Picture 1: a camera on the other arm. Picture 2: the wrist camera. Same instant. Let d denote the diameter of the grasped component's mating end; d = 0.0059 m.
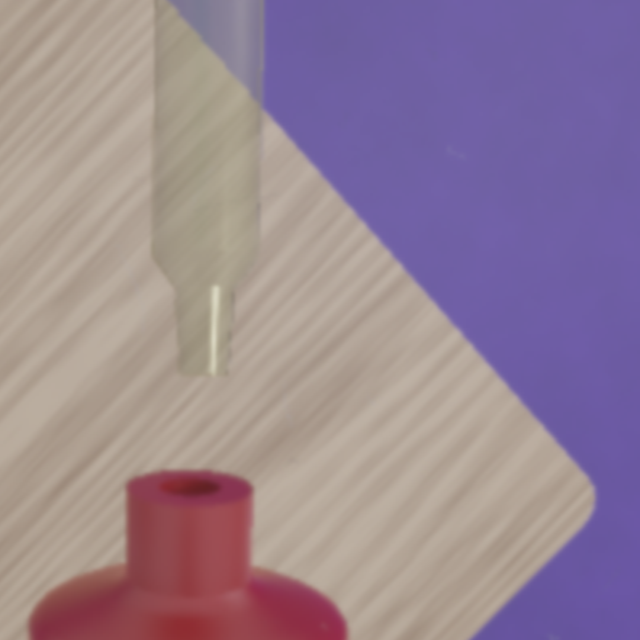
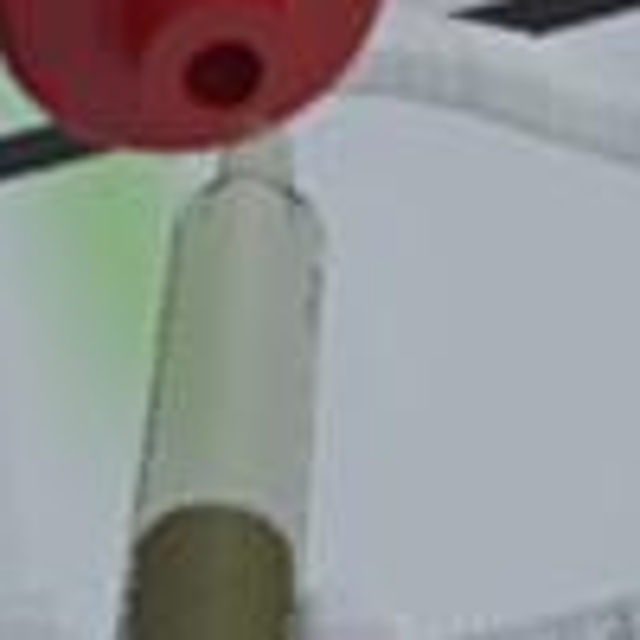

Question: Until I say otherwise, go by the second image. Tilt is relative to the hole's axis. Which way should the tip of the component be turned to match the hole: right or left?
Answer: Left
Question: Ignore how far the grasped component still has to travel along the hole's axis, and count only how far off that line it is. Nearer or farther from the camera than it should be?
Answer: nearer
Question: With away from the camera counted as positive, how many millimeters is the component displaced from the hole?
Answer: -1 mm
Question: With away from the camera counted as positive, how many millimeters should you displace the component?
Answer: 1 mm
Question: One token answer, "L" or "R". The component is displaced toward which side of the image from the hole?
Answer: R
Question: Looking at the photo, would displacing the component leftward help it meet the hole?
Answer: Yes
